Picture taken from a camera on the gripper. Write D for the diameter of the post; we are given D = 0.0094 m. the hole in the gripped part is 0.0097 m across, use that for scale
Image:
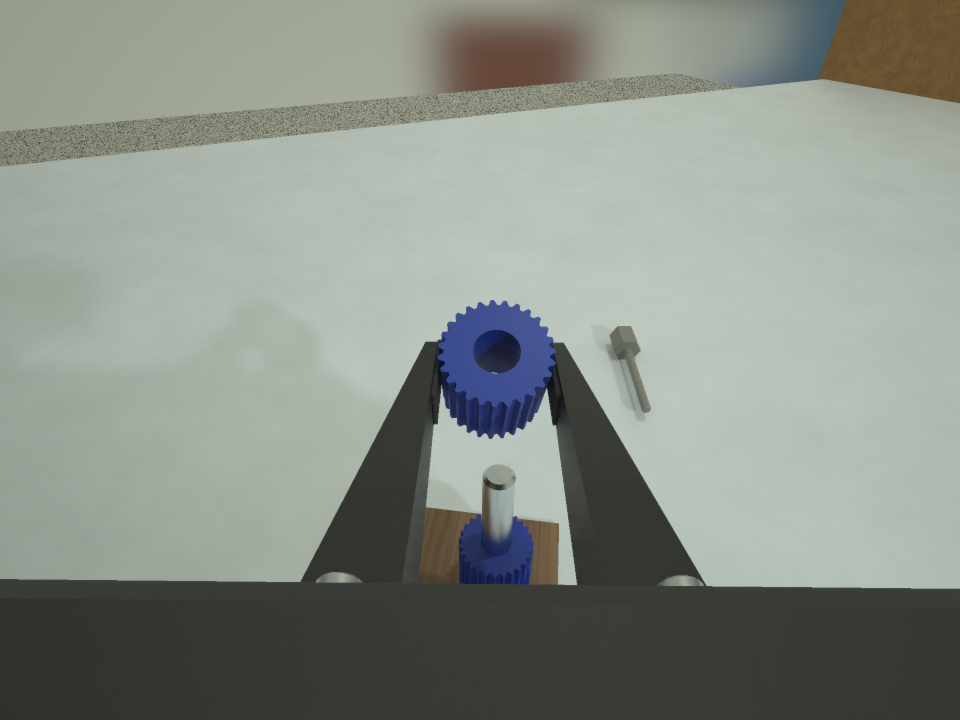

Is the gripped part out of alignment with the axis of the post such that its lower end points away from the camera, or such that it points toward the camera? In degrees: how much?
away, 28°

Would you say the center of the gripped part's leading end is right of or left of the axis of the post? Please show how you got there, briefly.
Lower end at (492, 391), post at (499, 474)
Gap along the axis ≈ 31.3 mm
Pushed straight on, it lands at (489, 476)
Its miss has a component of 9.2 px left
Scale that way ≈ 3.59 px/mm
Offset = 9.2 / 3.59 = 2.6 mm
Final answer: left

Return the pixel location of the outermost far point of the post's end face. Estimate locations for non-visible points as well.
(499, 464)

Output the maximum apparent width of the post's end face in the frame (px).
26 px

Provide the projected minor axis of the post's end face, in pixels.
20 px

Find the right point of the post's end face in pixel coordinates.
(511, 474)

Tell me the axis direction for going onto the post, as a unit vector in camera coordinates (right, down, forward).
[-0.01, 0.79, 0.61]

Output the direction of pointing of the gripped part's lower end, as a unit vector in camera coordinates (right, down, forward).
[-0.02, 0.41, 0.91]

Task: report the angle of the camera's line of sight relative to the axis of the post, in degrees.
40°

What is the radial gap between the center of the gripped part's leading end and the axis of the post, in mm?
2.7 mm
